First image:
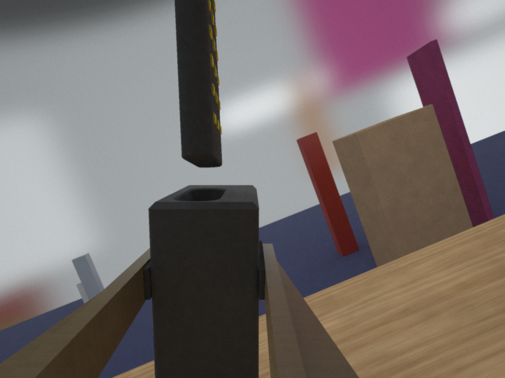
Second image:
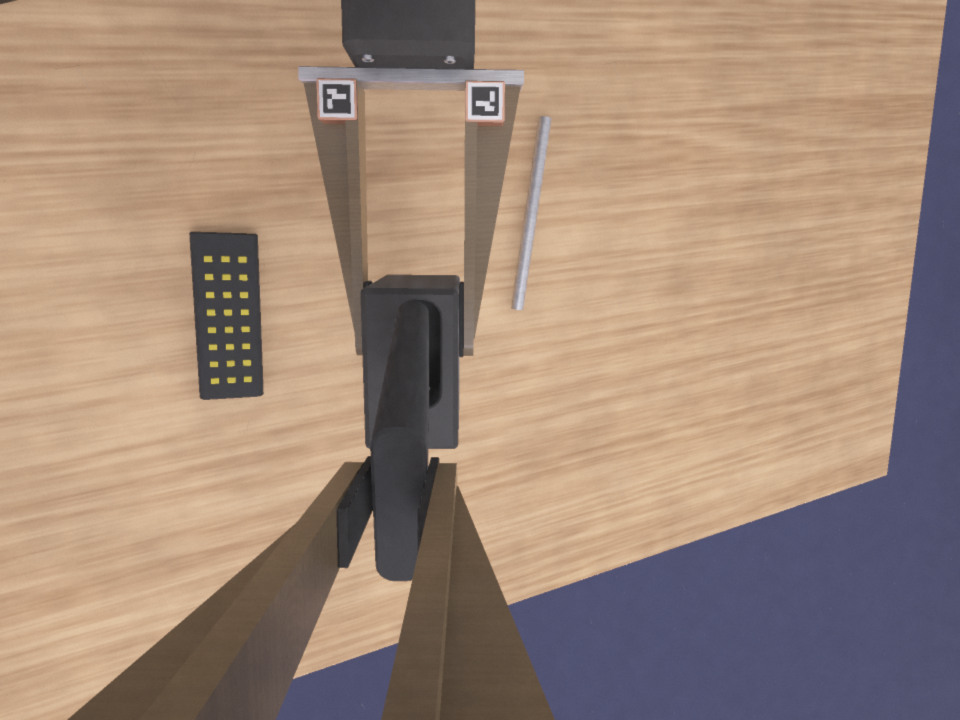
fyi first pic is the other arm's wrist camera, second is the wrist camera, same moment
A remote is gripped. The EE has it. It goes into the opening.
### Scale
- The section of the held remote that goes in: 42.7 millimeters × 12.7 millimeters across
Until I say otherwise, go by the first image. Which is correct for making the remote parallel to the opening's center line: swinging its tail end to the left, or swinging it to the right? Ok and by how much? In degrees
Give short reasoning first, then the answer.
Leading end at (204, 163)
50 mm back along its center line: (199, 51)
If it were straight, that would be at (202, 45)
The difference has a component of 3.3 px to the left
At about 2.32 px/mm, that's 3.3 / 2.32 = 1.4 mm
Its tail end leans asin(1.4 / 50) = 2° that way, so its leading end points to the right
Answer: right, 2 degrees

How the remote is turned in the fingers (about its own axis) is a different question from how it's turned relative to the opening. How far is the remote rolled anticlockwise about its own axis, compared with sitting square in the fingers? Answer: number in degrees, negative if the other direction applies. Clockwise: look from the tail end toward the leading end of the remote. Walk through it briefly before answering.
Across its leading end, its midline runs from (192, 163) to (217, 162)
Square in the fingers, that would run from (192, 163) to (217, 162)
So it's rolled about 0°
Answer: 0

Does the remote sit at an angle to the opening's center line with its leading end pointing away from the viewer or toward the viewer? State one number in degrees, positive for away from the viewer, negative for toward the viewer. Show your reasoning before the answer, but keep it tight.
If it were straight, the remote would be seen about 88° from end-on
It's seen about 97° from end-on
Its tail end leans 97 - 88 = 9° away from the viewer, so its leading end points toward the viewer
Answer: -9

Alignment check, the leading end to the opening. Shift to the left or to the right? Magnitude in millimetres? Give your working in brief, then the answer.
Leading end at (204, 163), opening at (203, 193)
Gap along the axis ≈ 14.1 mm
Pushed straight in, it lands at (205, 194)
Its miss has a component of 1.8 px to the right
Scale that way ≈ 2.22 px/mm
Offset = 1.8 / 2.22 = 0.8 mm
Answer: left, 0.8 mm

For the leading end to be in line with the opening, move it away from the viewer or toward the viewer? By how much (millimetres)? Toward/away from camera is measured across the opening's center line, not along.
away, 4.7 mm

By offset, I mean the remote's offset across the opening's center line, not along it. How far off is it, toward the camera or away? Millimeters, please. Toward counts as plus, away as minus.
+4.7 mm
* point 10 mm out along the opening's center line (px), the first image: (202, 171)
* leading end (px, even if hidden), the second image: (413, 351)
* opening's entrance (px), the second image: (419, 355)
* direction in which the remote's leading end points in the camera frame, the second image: [-0.07, -0.35, 0.93]
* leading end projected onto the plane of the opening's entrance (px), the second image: (416, 345)

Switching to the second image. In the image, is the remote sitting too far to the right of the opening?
No

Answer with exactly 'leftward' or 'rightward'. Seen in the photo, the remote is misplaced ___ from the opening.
leftward
